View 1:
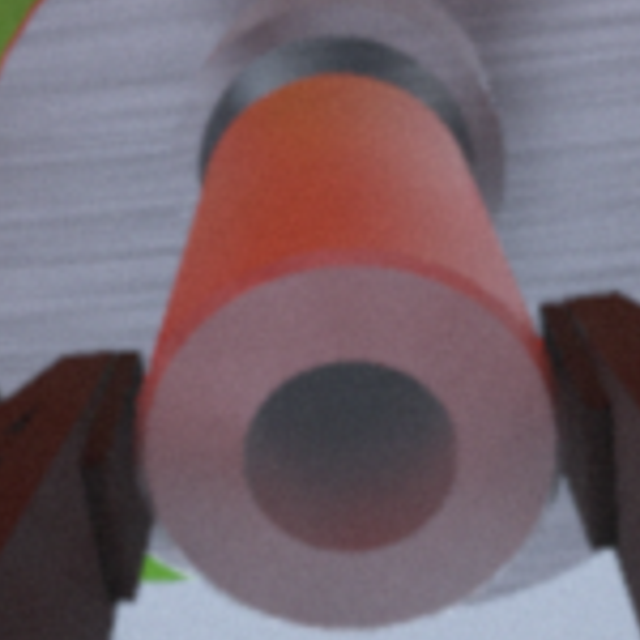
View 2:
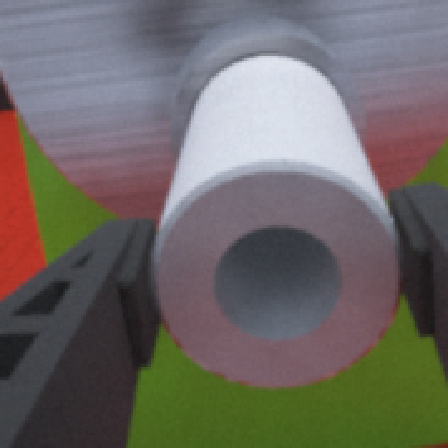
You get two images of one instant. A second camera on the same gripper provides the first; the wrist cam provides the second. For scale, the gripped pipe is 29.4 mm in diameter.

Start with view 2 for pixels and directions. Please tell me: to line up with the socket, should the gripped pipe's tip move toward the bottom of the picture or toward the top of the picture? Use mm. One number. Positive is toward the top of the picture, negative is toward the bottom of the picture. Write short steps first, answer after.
Tip at (269, 134), socket at (268, 132)
Gap along the axis ≈ 7.5 mm
Pushed straight in, it lands at (267, 124)
Its miss has a component of 8.8 px toward the top of the picture
Scale that way ≈ 5.01 px/mm
Offset = 8.8 / 5.01 = 1.8 mm
So: -1.8
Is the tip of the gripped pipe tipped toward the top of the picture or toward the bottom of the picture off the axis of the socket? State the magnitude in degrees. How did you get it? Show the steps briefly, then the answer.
Tip at (269, 134)
50 mm back along its center line: (275, 243)
If it were straight, that would be at (296, 235)
The difference has a component of 7.7 px toward the bottom of the picture
At about 7.29 px/mm, that's 7.7 / 7.29 = 1.1 mm
Its rear end leans asin(1.1 / 50) = 1° that way, so its tip points toward the top of the picture
So: Up, 1 degree
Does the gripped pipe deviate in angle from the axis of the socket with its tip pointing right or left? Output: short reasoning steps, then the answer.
Tip at (269, 134)
50 mm back along its center line: (275, 243)
If it were straight, that would be at (296, 235)
The difference has a component of 20.8 px left
At about 7.88 px/mm, that's 20.8 / 7.88 = 2.6 mm
Its rear end leans asin(2.6 / 50) = 3° that way, so its tip points right
So: Right
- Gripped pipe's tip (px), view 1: (337, 206)
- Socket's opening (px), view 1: (336, 172)
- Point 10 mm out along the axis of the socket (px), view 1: (333, 197)
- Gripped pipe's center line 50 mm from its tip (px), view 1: (347, 389)
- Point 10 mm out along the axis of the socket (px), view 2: (272, 146)
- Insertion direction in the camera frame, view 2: [-0.05, -0.14, 0.99]
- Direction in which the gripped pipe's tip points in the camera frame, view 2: [0.00, -0.16, 0.99]
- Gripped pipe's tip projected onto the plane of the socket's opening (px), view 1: (339, 187)
